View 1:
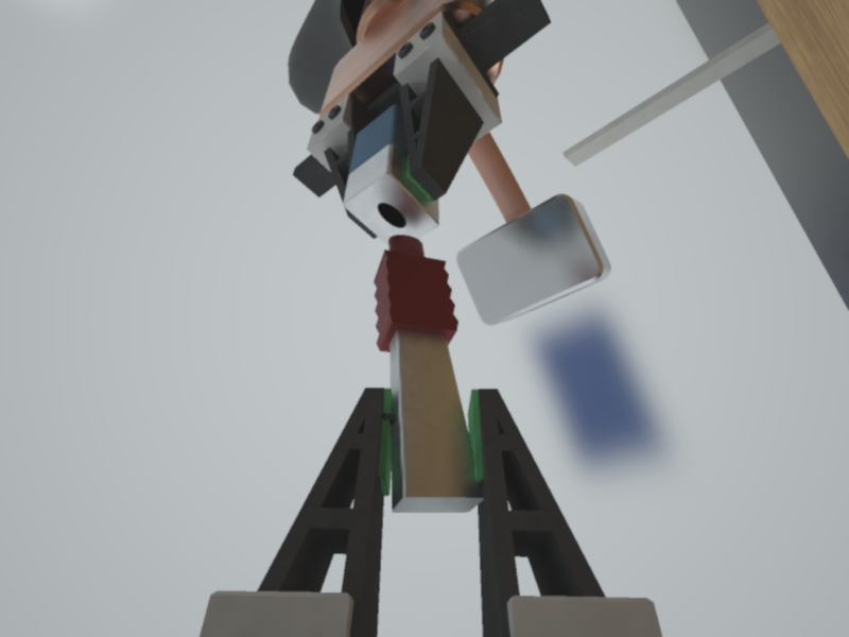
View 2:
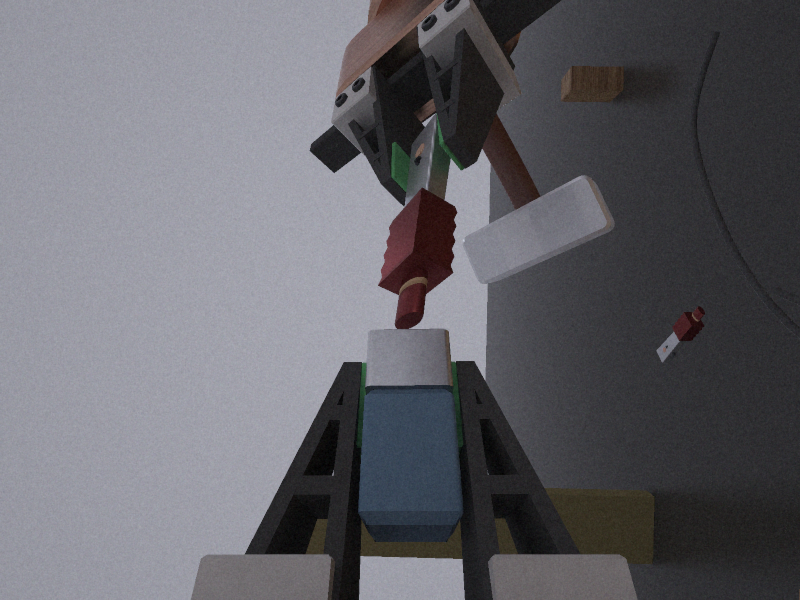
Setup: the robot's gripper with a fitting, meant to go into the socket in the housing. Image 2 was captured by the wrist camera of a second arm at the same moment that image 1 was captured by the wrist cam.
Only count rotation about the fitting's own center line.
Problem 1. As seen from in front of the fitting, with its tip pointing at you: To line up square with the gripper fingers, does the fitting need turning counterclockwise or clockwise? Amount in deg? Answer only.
Clockwise, 19°
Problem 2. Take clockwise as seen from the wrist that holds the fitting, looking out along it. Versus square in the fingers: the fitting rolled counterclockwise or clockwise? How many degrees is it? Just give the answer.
Clockwise, 19°
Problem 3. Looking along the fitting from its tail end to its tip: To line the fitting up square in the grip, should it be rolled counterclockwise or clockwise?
Counterclockwise
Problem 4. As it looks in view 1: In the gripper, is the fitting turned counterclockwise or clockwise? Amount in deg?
Clockwise, 19°
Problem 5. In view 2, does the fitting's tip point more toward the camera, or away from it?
Toward
